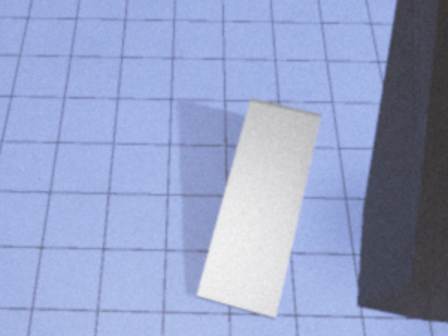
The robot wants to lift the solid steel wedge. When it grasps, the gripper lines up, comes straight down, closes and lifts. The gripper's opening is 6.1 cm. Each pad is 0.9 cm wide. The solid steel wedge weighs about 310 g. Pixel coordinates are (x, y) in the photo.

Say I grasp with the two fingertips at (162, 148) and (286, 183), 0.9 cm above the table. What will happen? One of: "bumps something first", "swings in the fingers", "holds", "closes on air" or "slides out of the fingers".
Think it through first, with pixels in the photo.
Way in: a finger hits the solid steel wedge at (290, 170).
Answer: bumps something first
